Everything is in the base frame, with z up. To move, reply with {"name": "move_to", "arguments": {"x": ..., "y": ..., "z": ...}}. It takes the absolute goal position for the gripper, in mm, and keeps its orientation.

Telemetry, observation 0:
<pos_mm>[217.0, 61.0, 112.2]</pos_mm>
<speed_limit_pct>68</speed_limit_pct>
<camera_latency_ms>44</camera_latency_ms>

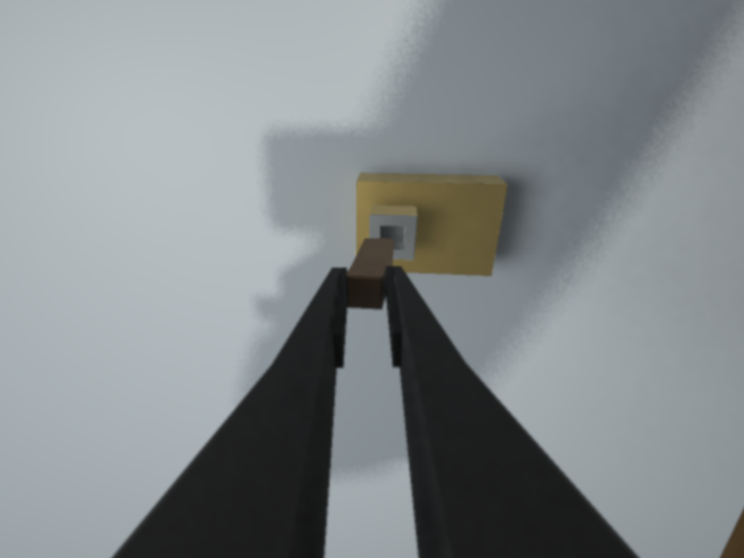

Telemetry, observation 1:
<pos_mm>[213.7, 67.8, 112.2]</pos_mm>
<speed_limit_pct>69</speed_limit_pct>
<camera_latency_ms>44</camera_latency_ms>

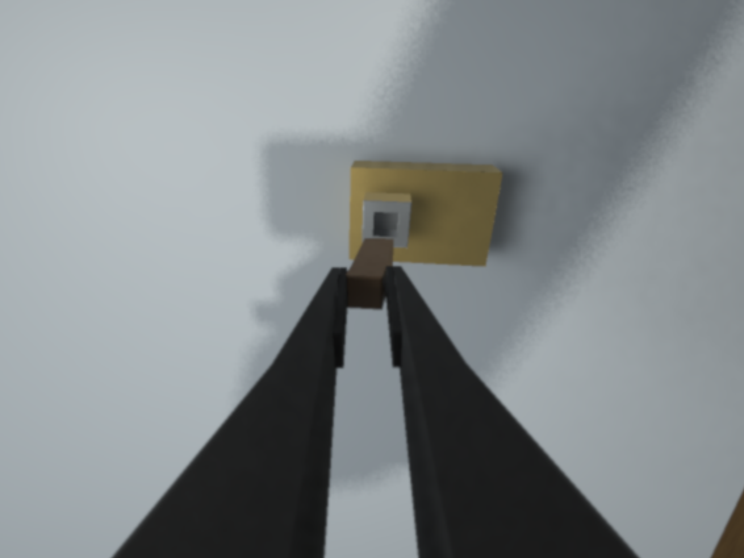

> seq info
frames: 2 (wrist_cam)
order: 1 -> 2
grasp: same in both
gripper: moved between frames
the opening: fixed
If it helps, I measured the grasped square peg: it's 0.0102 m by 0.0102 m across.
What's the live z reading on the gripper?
112.2
